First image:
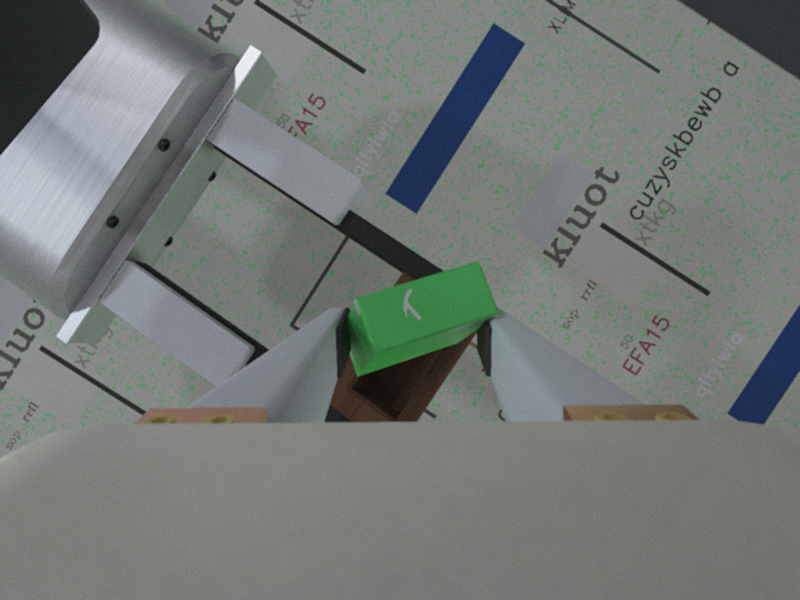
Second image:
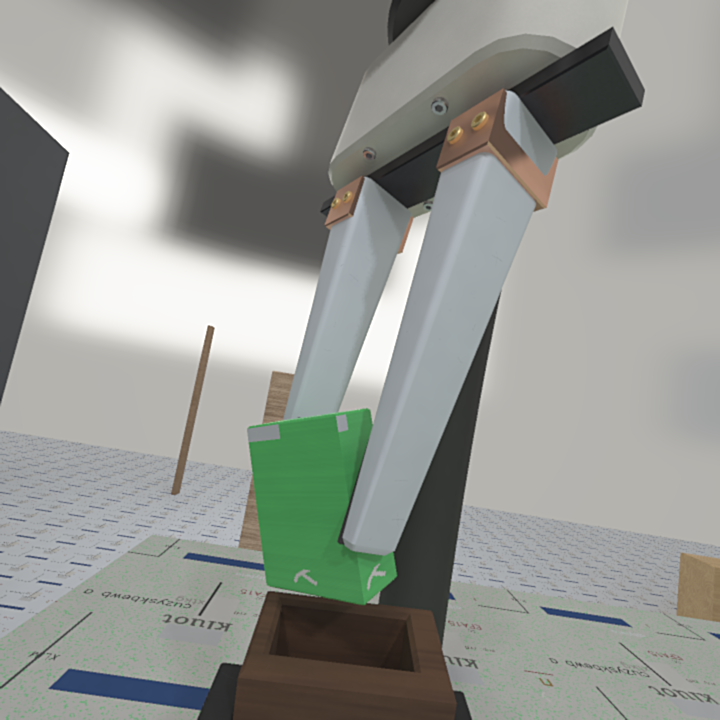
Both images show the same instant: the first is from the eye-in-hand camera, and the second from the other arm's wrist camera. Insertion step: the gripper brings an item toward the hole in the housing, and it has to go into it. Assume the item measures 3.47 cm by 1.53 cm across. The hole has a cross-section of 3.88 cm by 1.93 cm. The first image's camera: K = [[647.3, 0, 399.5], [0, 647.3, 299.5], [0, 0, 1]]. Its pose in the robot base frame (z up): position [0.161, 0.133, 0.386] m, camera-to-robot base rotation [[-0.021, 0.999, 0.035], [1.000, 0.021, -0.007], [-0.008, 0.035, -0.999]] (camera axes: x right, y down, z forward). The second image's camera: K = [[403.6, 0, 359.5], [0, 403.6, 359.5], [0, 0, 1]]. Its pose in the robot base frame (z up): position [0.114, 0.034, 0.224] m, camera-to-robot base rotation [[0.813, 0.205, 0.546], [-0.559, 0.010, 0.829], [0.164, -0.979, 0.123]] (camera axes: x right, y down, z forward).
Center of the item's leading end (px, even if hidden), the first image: [400, 337]
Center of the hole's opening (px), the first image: [403, 357]
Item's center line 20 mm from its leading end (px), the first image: [411, 325]
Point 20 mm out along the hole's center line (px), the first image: [394, 356]
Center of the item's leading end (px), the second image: [329, 583]
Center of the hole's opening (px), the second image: [343, 631]
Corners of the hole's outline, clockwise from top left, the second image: [282, 600], [406, 616], [415, 668], [269, 650]
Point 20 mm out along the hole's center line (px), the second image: [353, 565]
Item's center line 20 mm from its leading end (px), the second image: [319, 509]
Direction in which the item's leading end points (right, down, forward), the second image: [0.16, 0.98, -0.10]
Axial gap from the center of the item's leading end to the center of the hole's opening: 15.7 mm
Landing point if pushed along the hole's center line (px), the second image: [322, 636]
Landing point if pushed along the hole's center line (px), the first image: [407, 339]
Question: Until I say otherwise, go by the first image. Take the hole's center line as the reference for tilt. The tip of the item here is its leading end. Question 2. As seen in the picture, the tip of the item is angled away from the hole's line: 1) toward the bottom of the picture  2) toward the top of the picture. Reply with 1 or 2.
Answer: 1
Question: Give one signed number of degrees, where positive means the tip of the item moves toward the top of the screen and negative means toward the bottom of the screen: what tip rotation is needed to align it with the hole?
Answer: 8
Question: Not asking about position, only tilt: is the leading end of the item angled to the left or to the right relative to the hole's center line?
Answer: Left
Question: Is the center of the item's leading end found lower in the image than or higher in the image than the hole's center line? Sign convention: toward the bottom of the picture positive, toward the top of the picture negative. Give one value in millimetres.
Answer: -6.3
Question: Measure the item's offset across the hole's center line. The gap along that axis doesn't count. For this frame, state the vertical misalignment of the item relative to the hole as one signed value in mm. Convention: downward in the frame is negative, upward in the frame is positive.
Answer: +6.3 mm
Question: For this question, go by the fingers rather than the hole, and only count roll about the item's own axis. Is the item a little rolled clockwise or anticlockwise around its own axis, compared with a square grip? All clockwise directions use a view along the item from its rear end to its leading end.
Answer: Anticlockwise
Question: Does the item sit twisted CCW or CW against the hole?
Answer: It sits twisted 36° CW.
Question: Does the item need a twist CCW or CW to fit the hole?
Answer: It needs a 36° twist CCW.
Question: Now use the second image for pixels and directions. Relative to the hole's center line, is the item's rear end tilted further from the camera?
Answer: Yes
